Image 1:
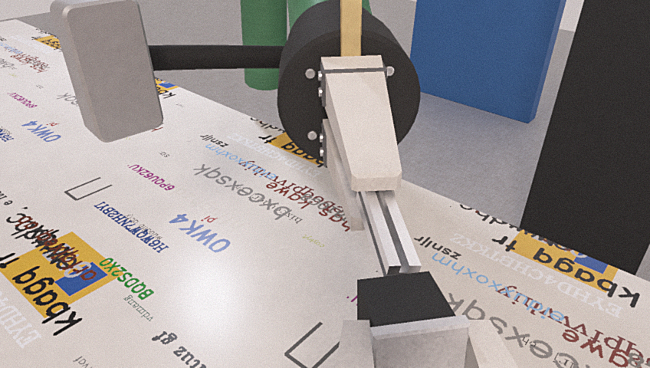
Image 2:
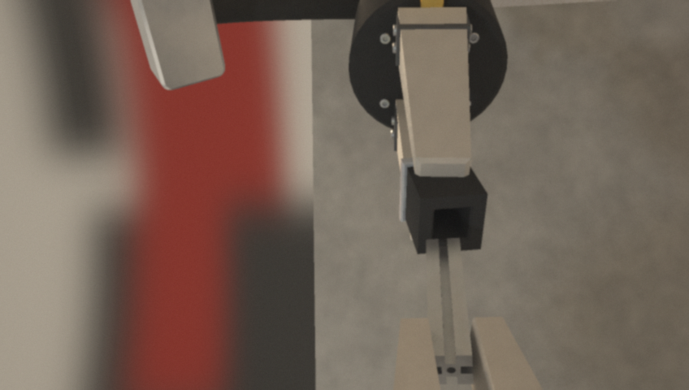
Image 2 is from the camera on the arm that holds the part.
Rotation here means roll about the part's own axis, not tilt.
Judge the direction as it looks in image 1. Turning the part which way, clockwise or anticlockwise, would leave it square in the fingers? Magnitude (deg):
7 degrees anticlockwise

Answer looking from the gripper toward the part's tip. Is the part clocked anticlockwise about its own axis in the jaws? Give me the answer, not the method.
yes
